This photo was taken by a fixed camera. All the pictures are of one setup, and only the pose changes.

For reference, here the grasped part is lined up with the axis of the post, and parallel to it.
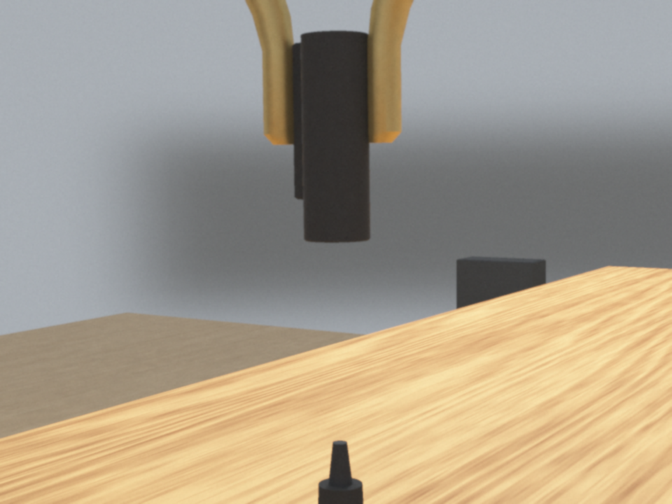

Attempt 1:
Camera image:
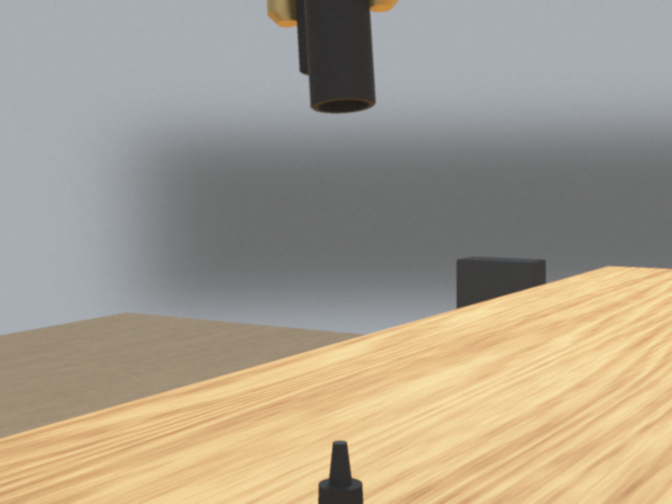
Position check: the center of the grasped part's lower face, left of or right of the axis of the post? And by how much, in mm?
right, 1.5 mm

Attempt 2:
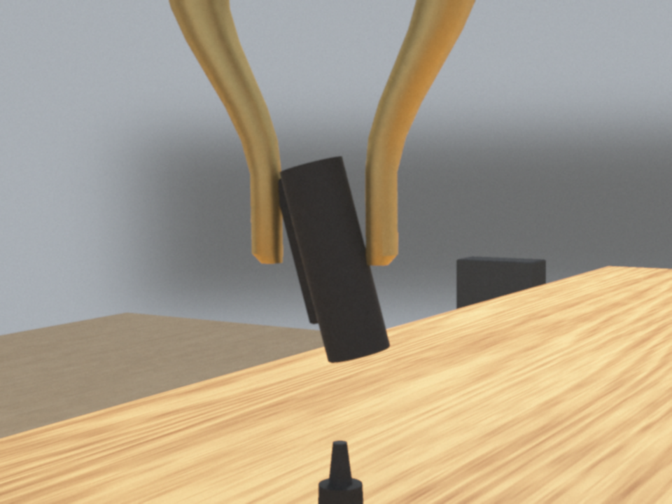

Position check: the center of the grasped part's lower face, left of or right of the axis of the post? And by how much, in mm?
right, 4.0 mm

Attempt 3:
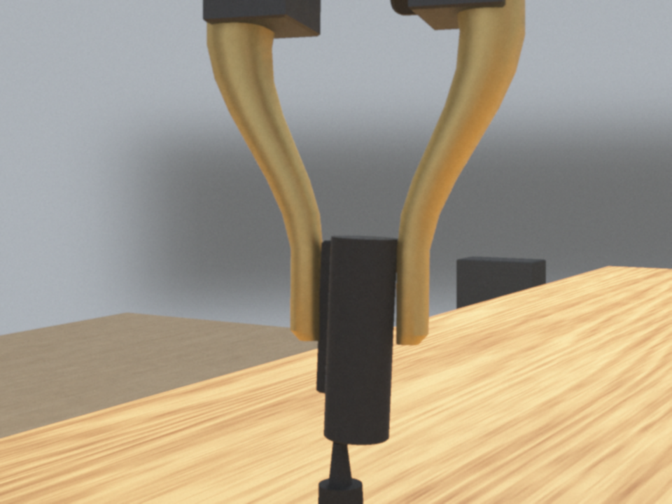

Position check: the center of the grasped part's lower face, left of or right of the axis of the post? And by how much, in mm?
right, 3.2 mm

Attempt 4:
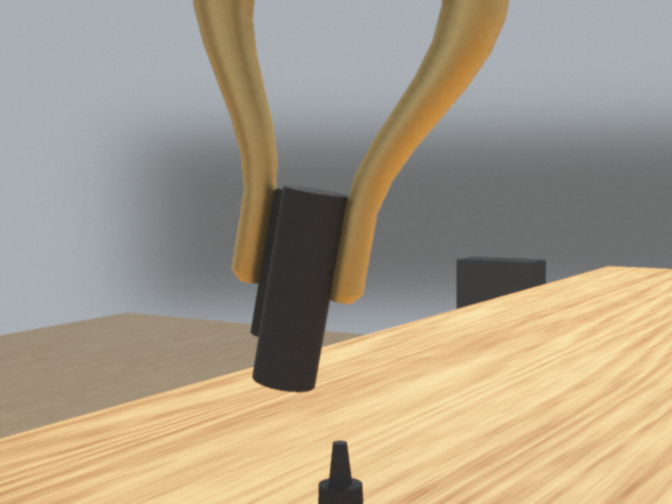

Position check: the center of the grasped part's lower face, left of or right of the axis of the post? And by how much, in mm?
left, 10.9 mm

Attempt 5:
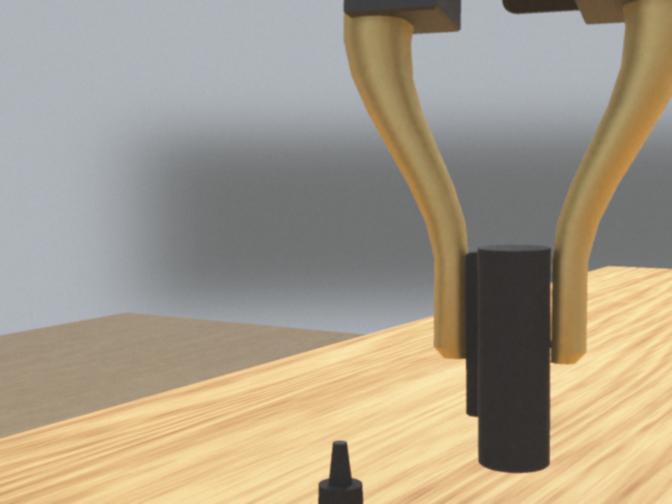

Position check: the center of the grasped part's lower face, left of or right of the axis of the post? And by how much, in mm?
right, 32.3 mm

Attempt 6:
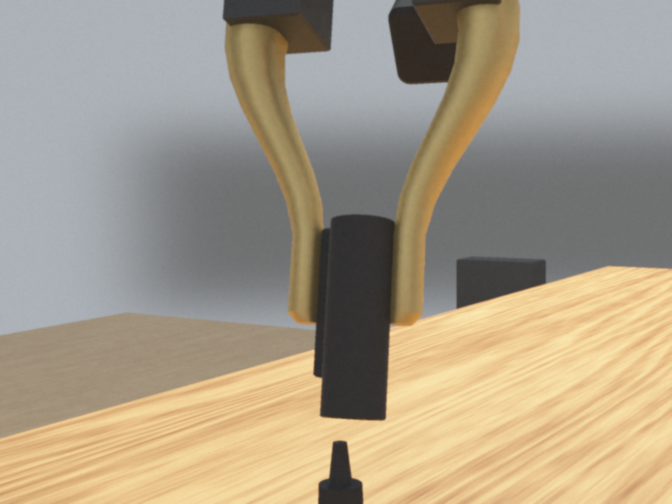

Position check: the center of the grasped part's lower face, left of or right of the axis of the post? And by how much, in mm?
right, 2.5 mm

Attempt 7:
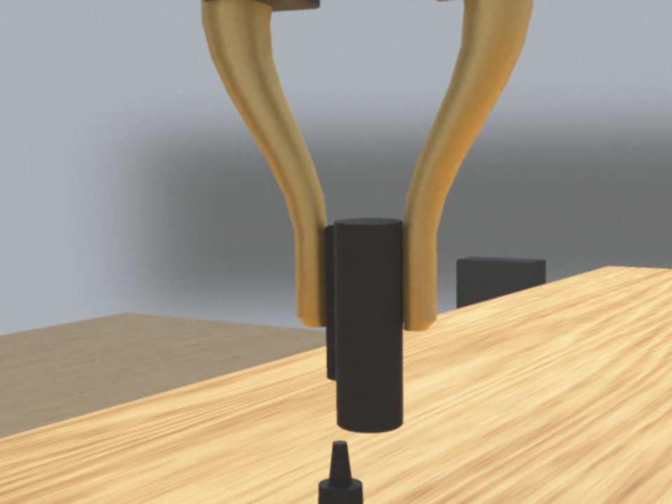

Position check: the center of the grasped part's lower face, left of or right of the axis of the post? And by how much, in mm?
right, 5.8 mm
